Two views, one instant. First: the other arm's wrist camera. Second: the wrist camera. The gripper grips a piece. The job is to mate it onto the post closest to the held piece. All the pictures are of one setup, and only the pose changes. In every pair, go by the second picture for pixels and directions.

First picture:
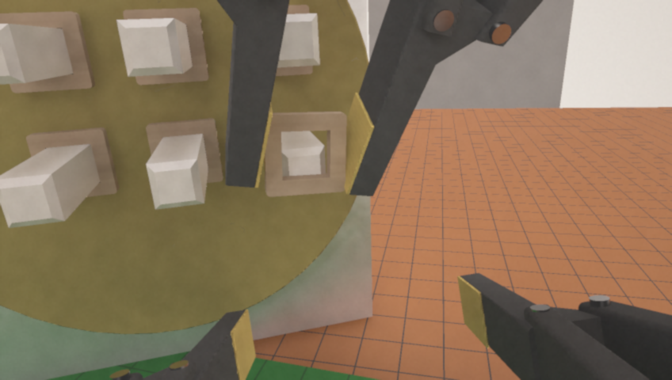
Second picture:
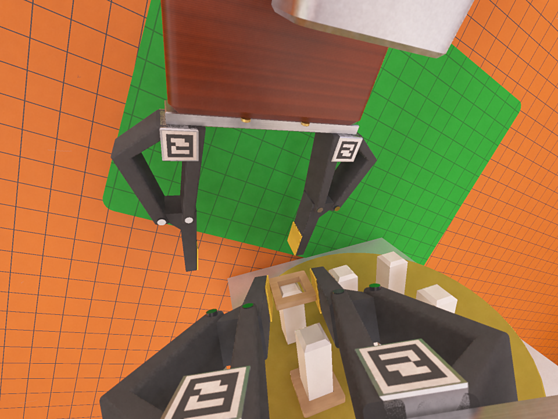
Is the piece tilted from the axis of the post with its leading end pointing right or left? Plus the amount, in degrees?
0°
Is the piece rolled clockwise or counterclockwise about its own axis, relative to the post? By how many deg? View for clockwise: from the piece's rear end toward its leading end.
clockwise, 4°

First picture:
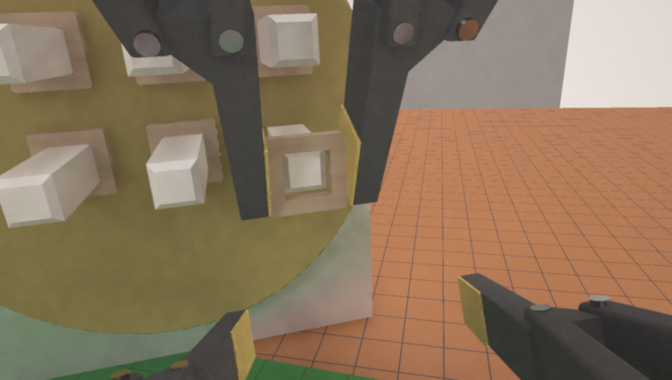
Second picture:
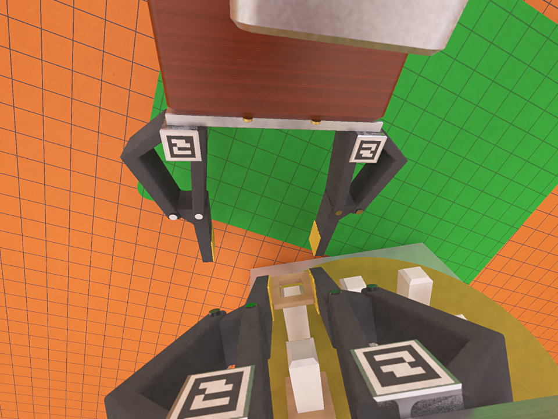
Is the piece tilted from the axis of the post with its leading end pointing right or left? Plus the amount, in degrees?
0°
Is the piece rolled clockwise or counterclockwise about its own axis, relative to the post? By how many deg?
0°

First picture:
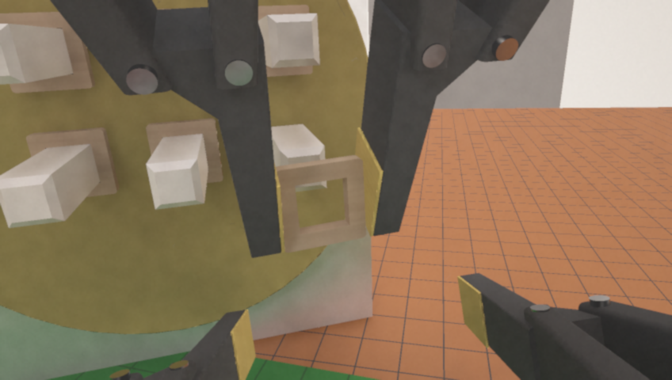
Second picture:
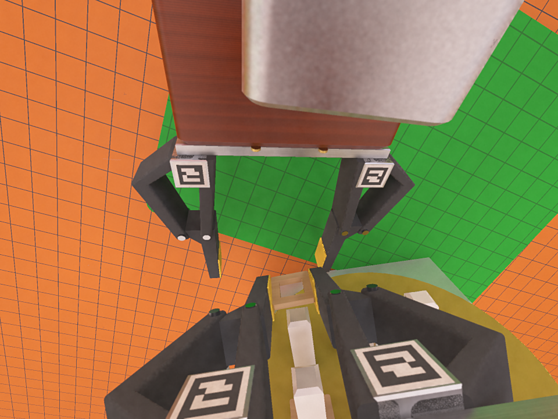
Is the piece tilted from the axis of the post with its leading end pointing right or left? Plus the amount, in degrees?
right, 2°
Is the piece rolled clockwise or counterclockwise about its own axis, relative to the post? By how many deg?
counterclockwise, 1°

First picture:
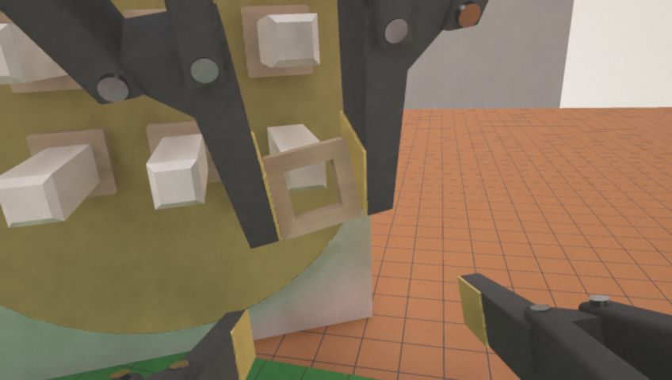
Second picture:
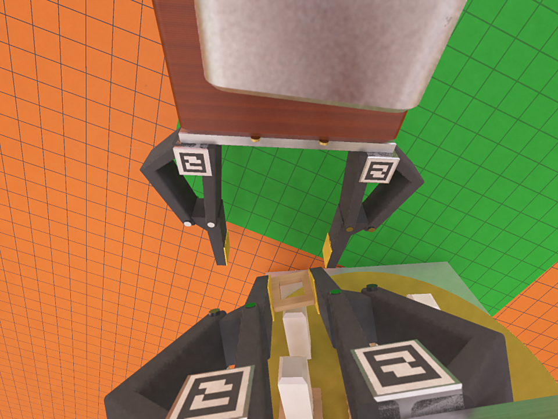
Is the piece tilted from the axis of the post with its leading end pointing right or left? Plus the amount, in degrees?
right, 3°
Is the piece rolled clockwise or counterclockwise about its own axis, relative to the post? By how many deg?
counterclockwise, 8°
